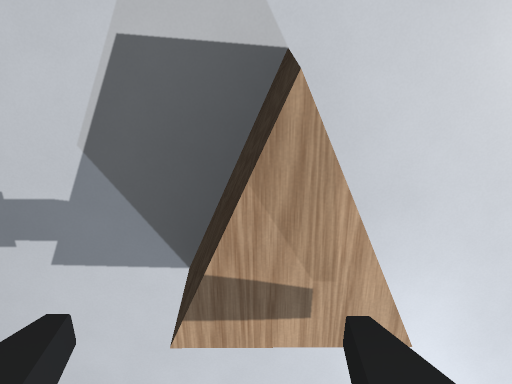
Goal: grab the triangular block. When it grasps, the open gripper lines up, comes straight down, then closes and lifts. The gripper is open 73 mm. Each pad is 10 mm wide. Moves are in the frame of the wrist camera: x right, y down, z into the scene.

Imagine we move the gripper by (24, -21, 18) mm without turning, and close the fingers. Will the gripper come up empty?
No.
